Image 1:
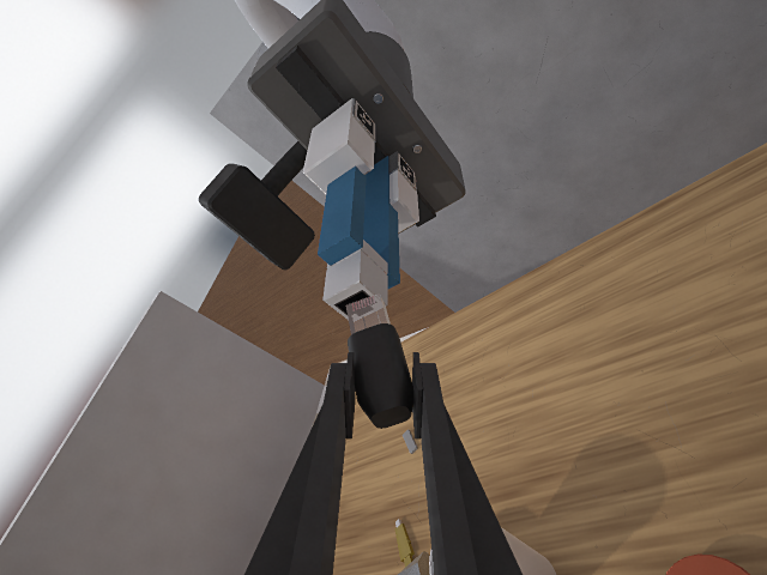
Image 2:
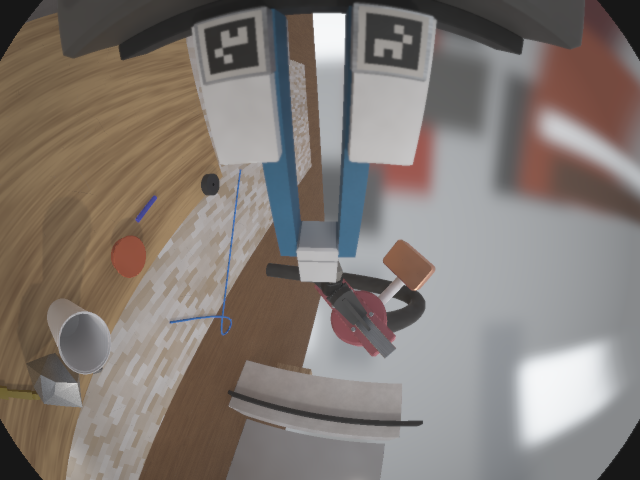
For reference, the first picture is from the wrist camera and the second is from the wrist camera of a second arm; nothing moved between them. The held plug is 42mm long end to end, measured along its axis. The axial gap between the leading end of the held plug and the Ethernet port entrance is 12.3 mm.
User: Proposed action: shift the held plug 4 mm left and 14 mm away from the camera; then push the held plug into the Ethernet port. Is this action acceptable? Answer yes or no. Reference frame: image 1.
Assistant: No. Tilt the held plug's tail end 10 deg left and 5 deg away from the camera, pivoting on its tip. Twist it 20 deg counterclockwise, as seen from its tail end. Then make that move, and push it straight in.
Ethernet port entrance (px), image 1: [355, 303]
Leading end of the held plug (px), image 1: [365, 305]
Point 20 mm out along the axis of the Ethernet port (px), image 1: [352, 348]
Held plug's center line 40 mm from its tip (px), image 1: [389, 410]
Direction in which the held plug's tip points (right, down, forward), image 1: [-0.19, -0.66, 0.72]
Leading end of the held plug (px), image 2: [334, 263]
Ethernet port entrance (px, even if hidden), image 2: [319, 267]
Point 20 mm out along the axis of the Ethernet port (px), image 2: [319, 287]
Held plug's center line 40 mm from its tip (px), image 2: [329, 287]
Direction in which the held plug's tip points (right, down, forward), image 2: [0.04, -0.52, -0.86]
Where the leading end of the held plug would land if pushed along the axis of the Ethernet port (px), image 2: [334, 250]
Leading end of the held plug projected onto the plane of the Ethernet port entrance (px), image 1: [366, 278]

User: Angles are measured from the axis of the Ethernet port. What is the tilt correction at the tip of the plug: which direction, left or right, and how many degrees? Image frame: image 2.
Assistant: Left, 3°

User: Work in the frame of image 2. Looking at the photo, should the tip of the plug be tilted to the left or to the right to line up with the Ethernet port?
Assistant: To the left.

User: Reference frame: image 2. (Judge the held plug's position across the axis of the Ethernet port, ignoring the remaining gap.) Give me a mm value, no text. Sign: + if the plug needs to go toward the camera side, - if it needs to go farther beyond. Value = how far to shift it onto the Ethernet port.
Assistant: 12

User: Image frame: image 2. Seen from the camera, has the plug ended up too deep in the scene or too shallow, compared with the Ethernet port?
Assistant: Too deep
